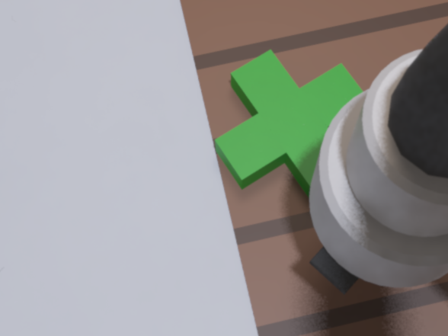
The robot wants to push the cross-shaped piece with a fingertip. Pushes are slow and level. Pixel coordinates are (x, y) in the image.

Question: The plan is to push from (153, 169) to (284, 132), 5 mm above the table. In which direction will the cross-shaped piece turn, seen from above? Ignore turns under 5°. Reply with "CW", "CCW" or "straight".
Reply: straight
